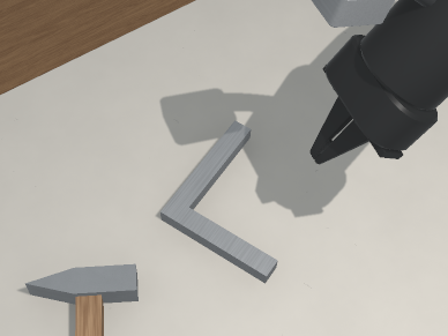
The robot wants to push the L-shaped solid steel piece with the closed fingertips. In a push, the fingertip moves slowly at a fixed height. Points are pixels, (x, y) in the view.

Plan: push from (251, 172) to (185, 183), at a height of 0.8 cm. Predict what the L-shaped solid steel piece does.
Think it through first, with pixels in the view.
In the view, it goes mostly left.
The center of mass is at (215, 203).
The push's line passes above the center of mass.
Pushing left, above the center of mass, turns it counterclockwise.
Answer: It slides, and turns counterclockwise by about 25° (seen from above).
